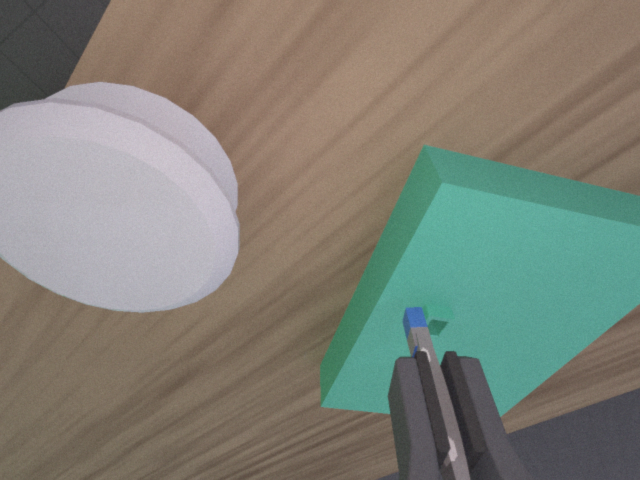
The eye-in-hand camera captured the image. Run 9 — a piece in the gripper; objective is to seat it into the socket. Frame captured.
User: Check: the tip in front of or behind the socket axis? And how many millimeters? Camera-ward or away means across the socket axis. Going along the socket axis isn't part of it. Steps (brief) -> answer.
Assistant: Tip at [411, 313], socket at [435, 328]
Gap along the axis ≈ 1.2 mm
Pushed straight in, it lands at [410, 309]
Its miss has a component of 23.3 px toward the viewer
Scale that way ≈ 2.38 px/mm
Offset = 23.3 / 2.38 = 9.8 mm
Answer: In front, 9.8 mm
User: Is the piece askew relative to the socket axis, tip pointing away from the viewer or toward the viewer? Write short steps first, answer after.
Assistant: If it were straight, the piece would be seen about 53° from end-on
It's seen about 56° from end-on
Its back end leans 56 - 53 = 3° away from the viewer, so its tip points toward the viewer
Answer: Toward
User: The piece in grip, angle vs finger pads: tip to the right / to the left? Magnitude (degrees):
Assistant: Left, 2 deg
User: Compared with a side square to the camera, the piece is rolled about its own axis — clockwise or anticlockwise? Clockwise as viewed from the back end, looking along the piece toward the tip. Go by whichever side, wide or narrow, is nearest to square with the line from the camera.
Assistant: Clockwise
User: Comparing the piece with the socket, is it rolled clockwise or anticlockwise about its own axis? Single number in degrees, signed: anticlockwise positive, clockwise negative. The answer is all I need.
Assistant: +14
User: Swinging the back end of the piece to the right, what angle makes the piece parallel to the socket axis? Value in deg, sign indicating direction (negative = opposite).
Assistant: -1
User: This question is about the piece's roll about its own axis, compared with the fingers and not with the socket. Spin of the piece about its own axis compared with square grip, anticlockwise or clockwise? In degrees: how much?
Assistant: 0 deg
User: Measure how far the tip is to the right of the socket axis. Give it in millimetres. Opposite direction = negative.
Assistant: -4.6
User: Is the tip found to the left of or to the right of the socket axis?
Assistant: Left
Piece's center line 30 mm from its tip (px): [447, 445]
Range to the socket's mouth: 10.6 cm
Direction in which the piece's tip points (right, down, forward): [-0.05, -0.68, 0.73]
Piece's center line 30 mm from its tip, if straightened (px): [444, 444]
